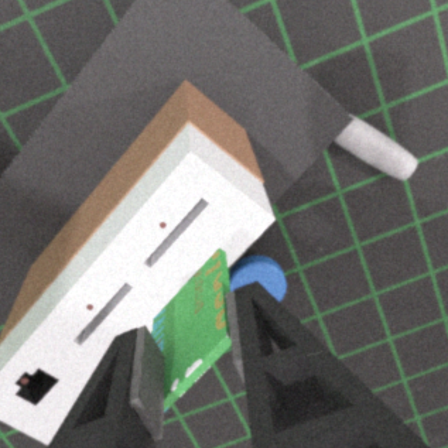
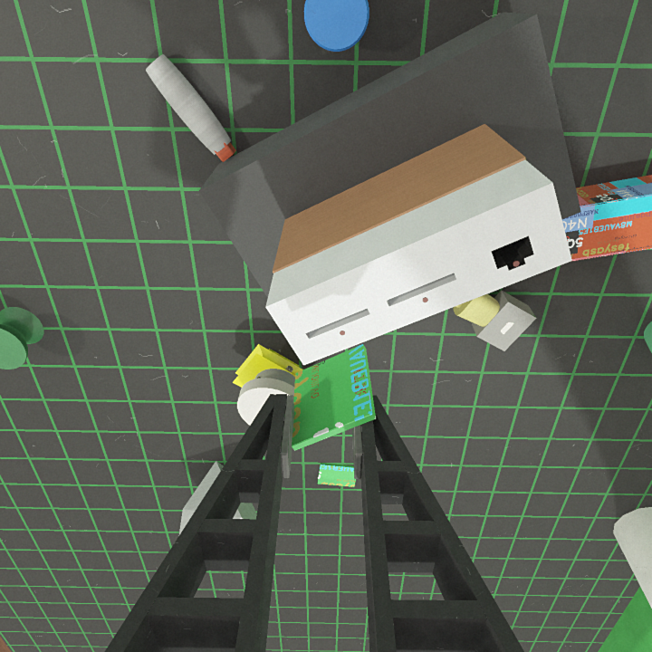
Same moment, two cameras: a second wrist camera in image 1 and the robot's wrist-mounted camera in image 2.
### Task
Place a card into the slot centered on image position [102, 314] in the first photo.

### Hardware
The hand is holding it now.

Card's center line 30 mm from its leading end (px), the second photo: (332, 427)
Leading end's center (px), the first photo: (188, 285)
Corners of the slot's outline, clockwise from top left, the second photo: (386, 300), (454, 272), (456, 279), (389, 306)
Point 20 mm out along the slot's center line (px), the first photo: (93, 359)
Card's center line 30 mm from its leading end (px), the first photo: (187, 374)
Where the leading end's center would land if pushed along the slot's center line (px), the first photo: (186, 237)
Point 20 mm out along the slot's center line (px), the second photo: (429, 321)
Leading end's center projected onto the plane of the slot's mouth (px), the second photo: (331, 319)

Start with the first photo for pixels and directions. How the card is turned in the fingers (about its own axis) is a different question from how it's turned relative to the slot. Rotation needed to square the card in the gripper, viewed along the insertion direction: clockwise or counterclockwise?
Clockwise

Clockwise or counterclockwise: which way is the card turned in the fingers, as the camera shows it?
counterclockwise

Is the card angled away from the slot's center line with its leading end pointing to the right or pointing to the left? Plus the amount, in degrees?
Right, 1 degree

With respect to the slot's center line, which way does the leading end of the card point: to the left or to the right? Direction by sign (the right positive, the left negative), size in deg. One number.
1
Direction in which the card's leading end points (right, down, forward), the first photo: [-0.06, -0.46, 0.89]
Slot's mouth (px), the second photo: (420, 290)
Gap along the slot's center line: 24.8 mm

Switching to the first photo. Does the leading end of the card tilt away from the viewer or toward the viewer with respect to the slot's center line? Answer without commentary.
Toward

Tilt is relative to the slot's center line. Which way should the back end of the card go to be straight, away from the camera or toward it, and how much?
Toward the camera, 2 degrees.
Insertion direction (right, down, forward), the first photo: [-0.08, -0.43, 0.90]

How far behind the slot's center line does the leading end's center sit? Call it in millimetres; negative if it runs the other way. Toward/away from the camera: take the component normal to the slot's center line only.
-26.1

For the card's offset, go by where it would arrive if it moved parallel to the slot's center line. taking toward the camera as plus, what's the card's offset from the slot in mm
+26.1 mm
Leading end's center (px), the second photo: (330, 360)
